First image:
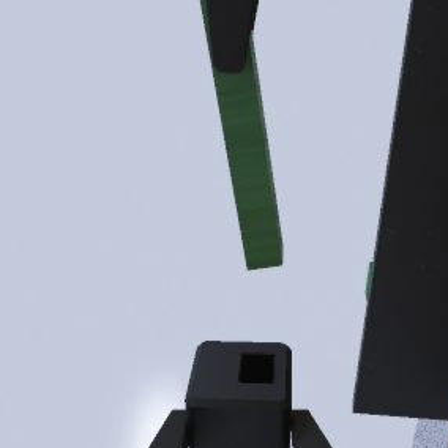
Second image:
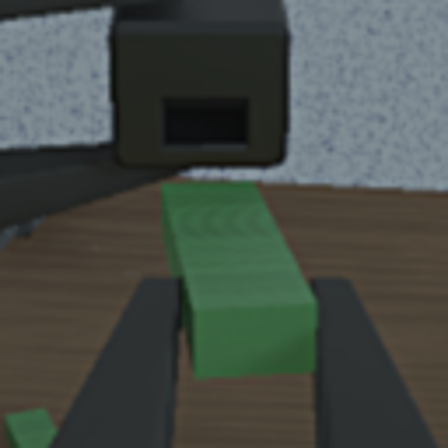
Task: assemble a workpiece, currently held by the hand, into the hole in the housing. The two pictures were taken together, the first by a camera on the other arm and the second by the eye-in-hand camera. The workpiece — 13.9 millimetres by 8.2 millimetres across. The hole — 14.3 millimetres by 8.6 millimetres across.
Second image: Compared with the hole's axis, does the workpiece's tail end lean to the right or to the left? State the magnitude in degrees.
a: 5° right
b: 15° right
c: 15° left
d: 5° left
a
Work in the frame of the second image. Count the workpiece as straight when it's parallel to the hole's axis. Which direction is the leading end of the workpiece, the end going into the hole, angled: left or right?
left
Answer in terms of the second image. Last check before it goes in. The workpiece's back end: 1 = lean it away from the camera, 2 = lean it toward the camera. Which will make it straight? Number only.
1
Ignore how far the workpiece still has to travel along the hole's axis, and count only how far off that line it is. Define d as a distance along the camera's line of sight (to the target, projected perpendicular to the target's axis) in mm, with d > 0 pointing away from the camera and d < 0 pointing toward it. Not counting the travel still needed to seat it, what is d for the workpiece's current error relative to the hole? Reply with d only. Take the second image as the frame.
1.8
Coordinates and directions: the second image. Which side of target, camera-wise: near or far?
Far.
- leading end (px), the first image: [265, 258]
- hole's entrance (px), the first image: [257, 367]
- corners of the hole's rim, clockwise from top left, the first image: [242, 352], [274, 353], [273, 382], [239, 381]
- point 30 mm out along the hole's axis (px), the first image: [258, 261]
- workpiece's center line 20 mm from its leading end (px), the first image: [252, 172]
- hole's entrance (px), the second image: [205, 123]
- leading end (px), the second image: [207, 208]
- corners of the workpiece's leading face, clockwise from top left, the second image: [160, 183], [252, 180], [252, 232], [162, 236]
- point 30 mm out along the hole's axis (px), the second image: [206, 195]
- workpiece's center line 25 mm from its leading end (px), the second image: [224, 255]
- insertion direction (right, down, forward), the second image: [-0.05, -0.40, 0.91]
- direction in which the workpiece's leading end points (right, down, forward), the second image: [-0.14, -0.24, 0.96]
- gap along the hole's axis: 30.8 mm
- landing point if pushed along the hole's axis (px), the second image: [206, 133]
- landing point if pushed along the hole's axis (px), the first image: [264, 367]
